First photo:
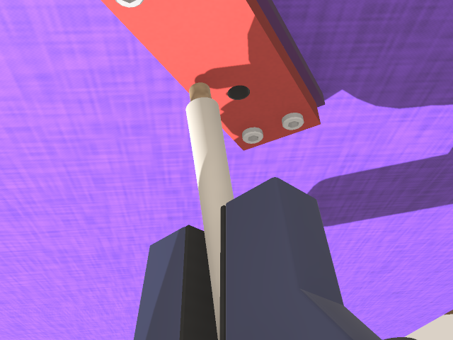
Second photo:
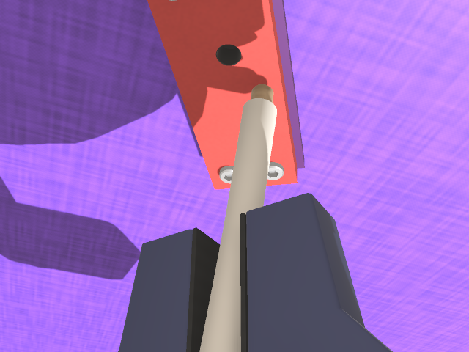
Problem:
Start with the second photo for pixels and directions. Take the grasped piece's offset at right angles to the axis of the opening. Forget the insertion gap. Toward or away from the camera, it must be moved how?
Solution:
Toward the camera
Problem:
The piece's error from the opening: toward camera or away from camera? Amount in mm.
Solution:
Away from camera, 6.0 mm.
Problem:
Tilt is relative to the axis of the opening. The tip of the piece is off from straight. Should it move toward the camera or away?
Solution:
away
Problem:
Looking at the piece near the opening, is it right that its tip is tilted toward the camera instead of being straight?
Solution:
Yes
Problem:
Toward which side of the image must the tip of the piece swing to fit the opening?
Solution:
Left
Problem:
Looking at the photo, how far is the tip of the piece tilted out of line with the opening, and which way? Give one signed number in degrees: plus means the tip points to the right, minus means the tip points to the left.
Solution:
4°
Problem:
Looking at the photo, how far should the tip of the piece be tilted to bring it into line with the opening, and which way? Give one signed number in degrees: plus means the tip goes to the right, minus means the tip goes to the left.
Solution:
-4°
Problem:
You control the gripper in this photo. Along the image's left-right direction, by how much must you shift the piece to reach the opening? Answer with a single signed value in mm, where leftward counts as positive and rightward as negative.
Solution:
+6.6 mm
